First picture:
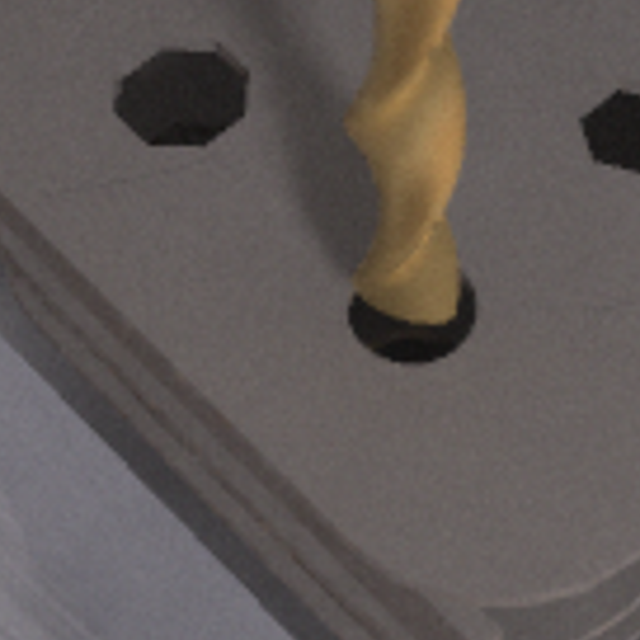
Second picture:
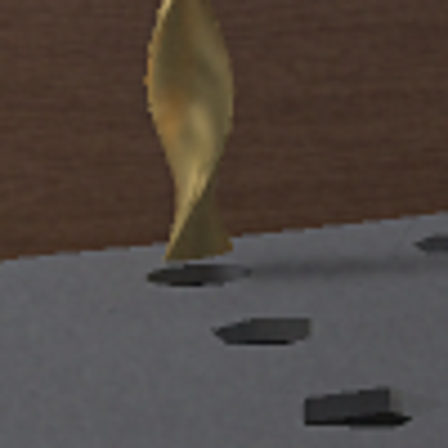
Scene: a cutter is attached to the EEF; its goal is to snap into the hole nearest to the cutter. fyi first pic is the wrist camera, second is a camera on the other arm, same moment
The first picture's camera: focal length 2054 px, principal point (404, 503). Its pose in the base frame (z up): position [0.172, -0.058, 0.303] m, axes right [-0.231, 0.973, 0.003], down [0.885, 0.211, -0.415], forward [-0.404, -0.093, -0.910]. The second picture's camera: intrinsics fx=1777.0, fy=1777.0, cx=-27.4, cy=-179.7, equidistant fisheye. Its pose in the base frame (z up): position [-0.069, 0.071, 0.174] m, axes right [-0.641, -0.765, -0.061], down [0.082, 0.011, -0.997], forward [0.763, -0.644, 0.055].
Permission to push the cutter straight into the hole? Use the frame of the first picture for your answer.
Yes. It's lined up and straight, so guide it straight in.
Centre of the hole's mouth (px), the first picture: (412, 307)
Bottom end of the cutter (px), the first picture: (404, 297)
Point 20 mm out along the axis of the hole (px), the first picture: (413, 192)
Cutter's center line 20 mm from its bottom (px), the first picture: (404, 181)
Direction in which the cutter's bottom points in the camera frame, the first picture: [0.00, 0.41, 0.91]
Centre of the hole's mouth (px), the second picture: (199, 274)
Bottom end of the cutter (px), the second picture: (199, 254)
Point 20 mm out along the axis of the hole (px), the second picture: (190, 108)
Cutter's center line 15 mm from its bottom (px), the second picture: (192, 130)
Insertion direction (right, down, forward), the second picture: [0.06, 1.00, -0.06]
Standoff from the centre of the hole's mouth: 2 mm
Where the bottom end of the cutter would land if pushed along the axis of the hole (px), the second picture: (200, 273)
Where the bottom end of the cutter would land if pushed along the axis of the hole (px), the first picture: (404, 309)
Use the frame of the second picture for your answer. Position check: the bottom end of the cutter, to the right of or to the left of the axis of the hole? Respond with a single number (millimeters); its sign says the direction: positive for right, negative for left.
0
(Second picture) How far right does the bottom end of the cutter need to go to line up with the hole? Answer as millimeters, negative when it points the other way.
0
